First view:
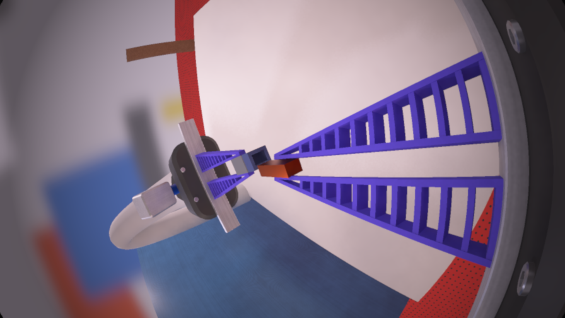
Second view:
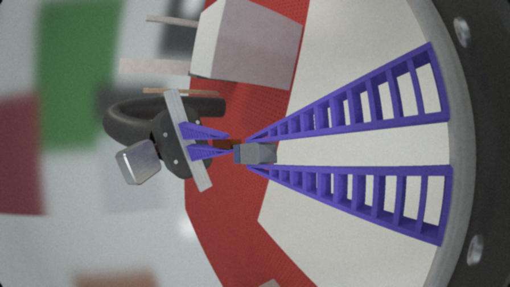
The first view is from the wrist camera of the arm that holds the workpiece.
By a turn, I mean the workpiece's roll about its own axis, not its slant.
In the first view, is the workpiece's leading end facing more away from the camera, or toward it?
Away
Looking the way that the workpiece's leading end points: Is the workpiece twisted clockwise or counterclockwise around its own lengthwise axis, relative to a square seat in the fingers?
Counterclockwise
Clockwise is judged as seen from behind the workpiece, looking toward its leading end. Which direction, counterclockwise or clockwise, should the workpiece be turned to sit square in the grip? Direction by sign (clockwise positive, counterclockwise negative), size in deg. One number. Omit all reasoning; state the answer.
20
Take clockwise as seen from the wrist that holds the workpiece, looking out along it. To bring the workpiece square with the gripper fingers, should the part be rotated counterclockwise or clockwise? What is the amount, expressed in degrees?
Clockwise, 20°
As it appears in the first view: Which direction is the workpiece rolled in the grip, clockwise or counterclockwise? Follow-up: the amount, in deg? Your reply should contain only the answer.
Counterclockwise, 20°
